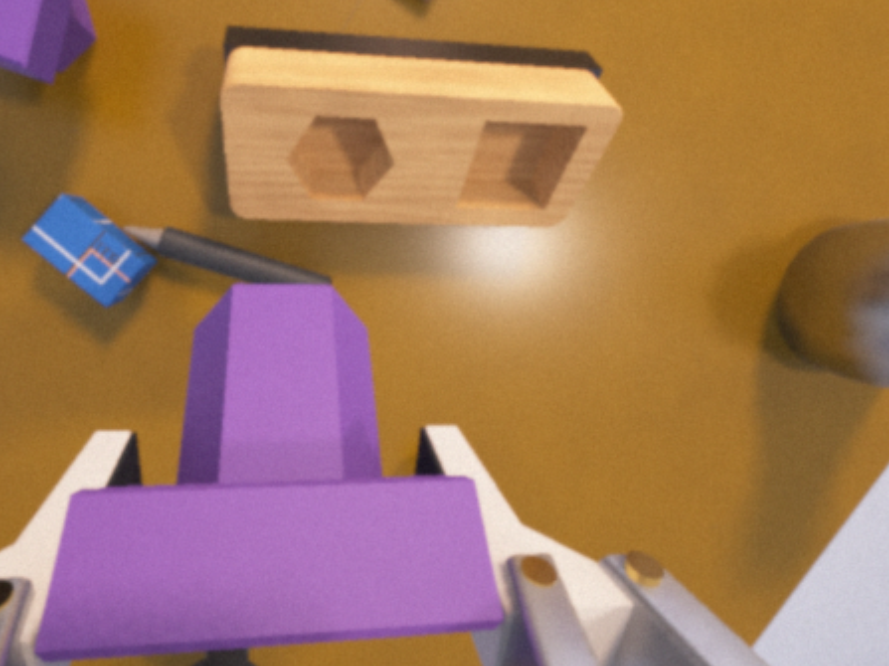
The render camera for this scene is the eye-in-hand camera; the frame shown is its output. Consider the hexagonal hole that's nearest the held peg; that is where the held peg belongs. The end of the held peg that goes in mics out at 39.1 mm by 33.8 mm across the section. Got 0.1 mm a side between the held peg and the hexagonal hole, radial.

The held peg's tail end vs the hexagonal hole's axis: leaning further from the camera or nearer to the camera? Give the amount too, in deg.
further, 7°
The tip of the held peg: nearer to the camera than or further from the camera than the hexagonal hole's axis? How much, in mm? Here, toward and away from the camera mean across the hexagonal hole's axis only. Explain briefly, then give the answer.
Tip at (282, 324), hexagonal hole at (341, 161)
Gap along the axis ≈ 82.0 mm
Pushed straight in, it lands at (285, 131)
Its miss has a component of 32.2 px nearer to the camera
Scale that way ≈ 2.56 px/mm
Offset = 32.2 / 2.56 = 12.6 mm
Final answer: nearer, 12.6 mm
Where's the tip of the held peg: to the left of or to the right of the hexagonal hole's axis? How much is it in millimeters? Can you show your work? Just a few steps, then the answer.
Tip at (282, 324), hexagonal hole at (341, 161)
Gap along the axis ≈ 82.0 mm
Pushed straight in, it lands at (285, 131)
Its miss has a component of 54.0 px to the left
Scale that way ≈ 2.88 px/mm
Offset = 54.0 / 2.88 = 18.8 mm
Final answer: left, 18.8 mm
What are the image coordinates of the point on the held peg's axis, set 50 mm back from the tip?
(281, 570)
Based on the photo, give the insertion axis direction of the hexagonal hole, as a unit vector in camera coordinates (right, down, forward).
[-0.06, -0.76, 0.64]
